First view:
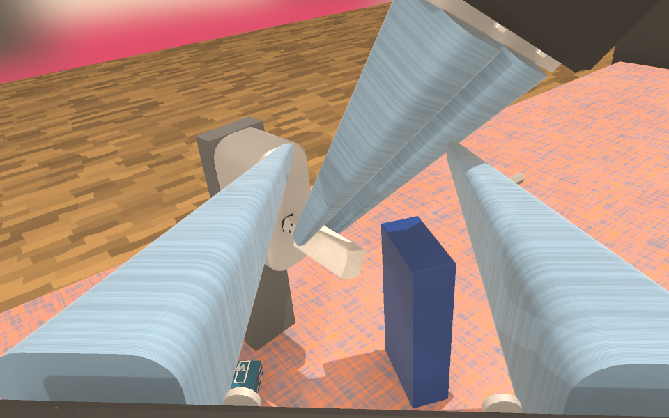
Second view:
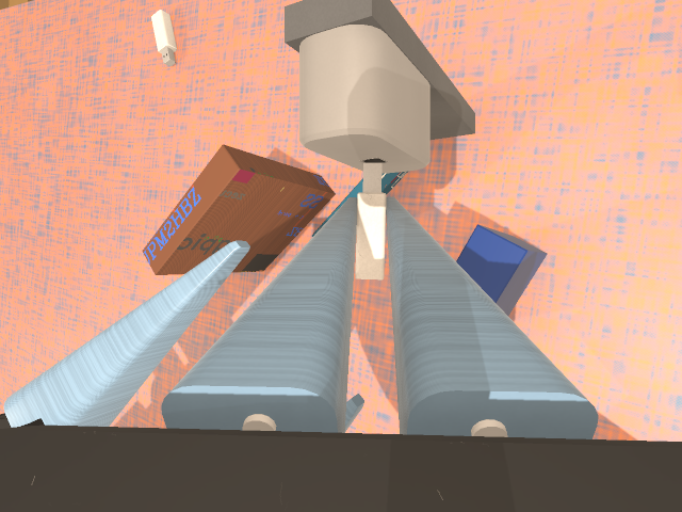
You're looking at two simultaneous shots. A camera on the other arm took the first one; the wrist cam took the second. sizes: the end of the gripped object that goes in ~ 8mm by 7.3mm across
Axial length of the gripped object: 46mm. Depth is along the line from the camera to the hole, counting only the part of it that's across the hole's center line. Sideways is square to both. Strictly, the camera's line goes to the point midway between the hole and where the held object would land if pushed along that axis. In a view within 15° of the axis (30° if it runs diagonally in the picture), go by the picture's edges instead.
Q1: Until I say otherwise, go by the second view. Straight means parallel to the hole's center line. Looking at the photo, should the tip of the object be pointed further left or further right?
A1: It should be pointed further left.

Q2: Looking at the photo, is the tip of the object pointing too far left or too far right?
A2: It's pointing too far right.

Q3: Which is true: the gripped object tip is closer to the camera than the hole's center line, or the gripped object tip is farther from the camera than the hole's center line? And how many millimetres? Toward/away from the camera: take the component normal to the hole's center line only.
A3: 0 mm

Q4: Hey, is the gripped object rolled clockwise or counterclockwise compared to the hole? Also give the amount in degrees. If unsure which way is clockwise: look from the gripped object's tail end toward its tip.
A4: 25 degrees clockwise

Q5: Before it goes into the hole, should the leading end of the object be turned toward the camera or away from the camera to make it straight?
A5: away

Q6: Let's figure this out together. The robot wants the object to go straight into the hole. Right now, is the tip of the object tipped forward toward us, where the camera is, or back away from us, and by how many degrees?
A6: Forward toward us, 3 degrees.
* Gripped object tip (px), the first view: (289, 223)
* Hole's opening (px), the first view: (288, 223)
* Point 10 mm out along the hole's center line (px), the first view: (301, 230)
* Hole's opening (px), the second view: (373, 161)
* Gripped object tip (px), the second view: (372, 164)
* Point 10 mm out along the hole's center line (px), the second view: (373, 186)
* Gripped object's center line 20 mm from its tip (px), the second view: (371, 214)
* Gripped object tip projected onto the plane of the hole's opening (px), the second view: (372, 160)
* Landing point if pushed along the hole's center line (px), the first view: (287, 222)

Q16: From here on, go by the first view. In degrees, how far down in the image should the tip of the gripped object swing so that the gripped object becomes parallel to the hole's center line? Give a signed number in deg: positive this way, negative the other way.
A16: 3
